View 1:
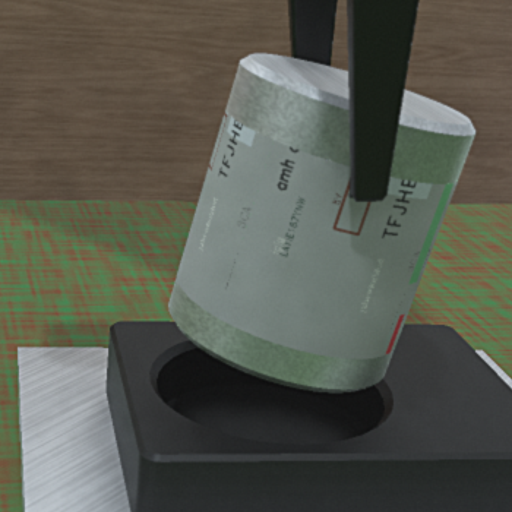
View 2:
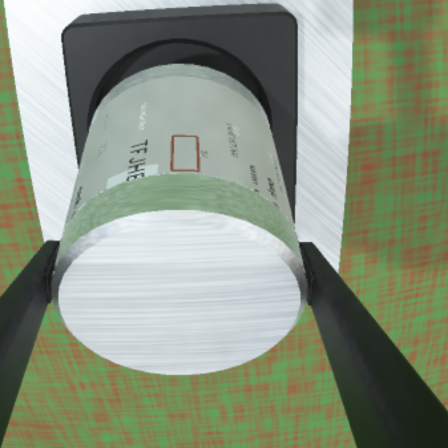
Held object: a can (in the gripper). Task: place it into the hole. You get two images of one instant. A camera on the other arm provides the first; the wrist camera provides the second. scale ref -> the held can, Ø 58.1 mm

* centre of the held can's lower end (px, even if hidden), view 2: (180, 143)
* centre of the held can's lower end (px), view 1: (274, 340)
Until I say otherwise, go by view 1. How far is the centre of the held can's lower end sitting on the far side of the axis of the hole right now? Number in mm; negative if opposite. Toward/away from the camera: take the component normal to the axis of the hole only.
0.3
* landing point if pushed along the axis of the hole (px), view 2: (180, 129)
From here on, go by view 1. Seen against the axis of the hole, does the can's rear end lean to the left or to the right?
right
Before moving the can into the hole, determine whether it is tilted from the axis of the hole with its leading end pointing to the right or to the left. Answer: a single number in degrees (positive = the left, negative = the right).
11
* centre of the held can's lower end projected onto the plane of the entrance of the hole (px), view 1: (269, 382)
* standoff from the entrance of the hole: 12.0 mm
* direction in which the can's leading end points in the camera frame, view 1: [-0.26, 0.91, 0.32]
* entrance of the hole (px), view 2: (179, 130)
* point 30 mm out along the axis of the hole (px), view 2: (178, 168)
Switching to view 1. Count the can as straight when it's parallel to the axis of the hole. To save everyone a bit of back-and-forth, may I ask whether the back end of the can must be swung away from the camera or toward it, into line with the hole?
Toward
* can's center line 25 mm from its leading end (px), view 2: (179, 192)
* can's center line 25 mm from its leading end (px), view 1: (303, 252)
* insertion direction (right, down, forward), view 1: [-0.07, 0.93, 0.35]
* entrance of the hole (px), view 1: (270, 382)
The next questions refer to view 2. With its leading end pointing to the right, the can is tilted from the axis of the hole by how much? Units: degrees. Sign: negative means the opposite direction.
-1
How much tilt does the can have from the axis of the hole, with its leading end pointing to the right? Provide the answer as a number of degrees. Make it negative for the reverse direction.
-1
